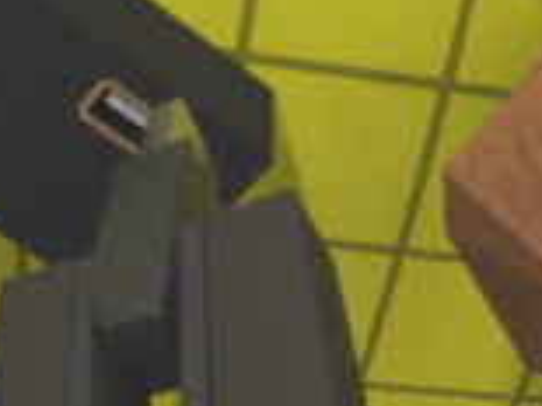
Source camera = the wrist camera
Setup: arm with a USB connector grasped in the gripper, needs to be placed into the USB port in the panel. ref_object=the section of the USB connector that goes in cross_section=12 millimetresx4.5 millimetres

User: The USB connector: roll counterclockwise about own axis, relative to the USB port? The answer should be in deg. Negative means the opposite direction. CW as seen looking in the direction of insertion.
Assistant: -27.5

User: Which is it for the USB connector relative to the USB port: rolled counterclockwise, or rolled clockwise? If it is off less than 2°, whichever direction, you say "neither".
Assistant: Clockwise

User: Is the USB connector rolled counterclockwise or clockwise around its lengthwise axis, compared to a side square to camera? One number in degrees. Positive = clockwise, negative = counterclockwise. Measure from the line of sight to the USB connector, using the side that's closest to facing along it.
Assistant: -32.5

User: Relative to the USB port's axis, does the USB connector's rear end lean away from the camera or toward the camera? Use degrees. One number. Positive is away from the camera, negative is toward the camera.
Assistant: 0.0

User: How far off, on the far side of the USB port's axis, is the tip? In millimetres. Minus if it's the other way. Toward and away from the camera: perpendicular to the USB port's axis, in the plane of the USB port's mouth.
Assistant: -2.9

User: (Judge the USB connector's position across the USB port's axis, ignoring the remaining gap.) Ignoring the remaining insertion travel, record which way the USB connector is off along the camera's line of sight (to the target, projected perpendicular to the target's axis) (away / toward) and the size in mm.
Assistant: Toward, 2.9 mm

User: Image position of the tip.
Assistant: [184, 141]

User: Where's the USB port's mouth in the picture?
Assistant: [133, 125]

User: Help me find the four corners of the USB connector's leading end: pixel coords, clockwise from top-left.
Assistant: [148, 108], [180, 96], [220, 172], [188, 183]

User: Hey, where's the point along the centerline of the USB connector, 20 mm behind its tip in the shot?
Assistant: [169, 235]

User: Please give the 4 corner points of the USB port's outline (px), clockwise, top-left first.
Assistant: [106, 85], [182, 139], [159, 163], [84, 111]

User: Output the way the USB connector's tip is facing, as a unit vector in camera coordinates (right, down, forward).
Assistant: [0.09, -0.43, 0.90]

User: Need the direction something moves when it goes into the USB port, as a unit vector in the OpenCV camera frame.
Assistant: [0.09, -0.43, 0.90]

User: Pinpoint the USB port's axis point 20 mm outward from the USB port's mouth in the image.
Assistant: [111, 211]

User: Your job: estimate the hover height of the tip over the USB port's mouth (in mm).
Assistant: 6.2 mm

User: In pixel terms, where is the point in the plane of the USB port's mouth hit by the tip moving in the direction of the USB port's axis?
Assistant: [188, 117]

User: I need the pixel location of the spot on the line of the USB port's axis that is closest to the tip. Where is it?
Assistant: [127, 149]
